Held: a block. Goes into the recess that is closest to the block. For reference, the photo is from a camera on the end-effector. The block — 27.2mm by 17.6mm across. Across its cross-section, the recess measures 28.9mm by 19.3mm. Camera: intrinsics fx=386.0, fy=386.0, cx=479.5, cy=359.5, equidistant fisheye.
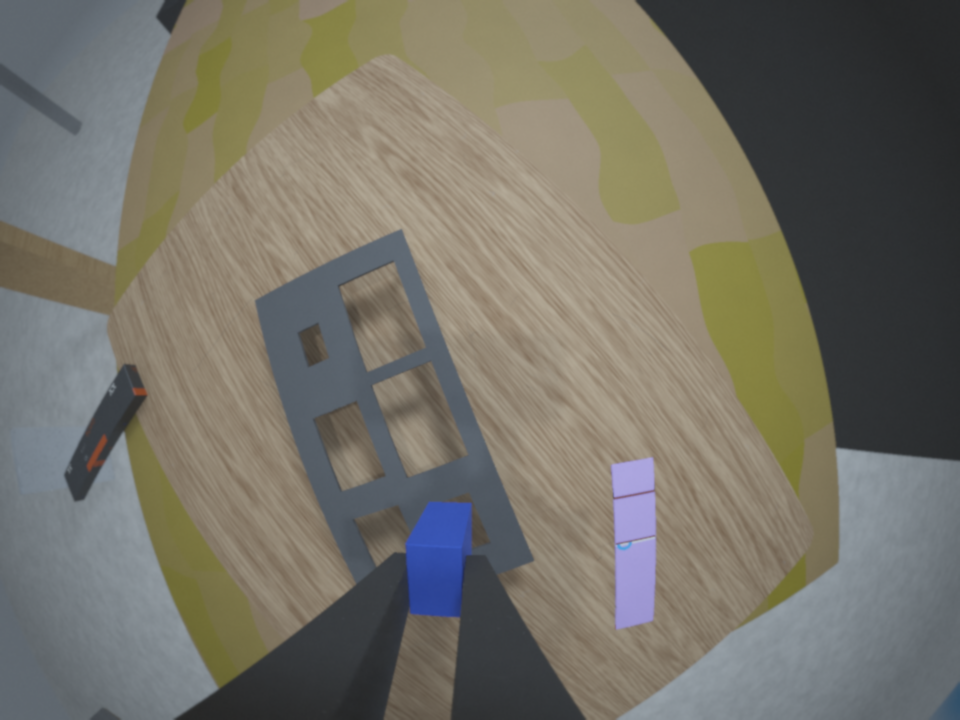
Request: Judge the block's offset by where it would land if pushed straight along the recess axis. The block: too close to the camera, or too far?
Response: Too close

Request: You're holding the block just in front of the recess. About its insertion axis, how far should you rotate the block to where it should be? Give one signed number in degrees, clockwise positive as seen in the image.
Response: -22°

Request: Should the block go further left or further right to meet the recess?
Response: right

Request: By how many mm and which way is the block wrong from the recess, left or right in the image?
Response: 3.9 mm left

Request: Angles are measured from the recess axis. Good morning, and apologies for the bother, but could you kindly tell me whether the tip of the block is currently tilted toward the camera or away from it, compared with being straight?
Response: Toward

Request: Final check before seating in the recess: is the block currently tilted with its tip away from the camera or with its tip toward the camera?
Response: It is tilted with its tip 2° toward the camera.
